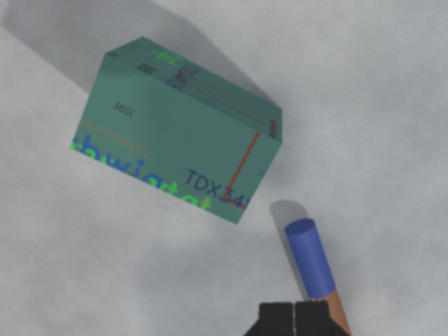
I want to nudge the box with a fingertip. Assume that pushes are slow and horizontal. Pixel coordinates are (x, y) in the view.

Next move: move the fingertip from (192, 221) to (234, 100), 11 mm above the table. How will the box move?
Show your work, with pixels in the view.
In the view, it goes mostly up.
The center of mass is at (187, 126). Projected to the push's height, it's at (193, 117).
The push's line passes right of the center of mass.
Pushing up, right of the center of mass, turns it counterclockwise.
Answer: It slides, and turns counterclockwise by about 30° (seen from above).
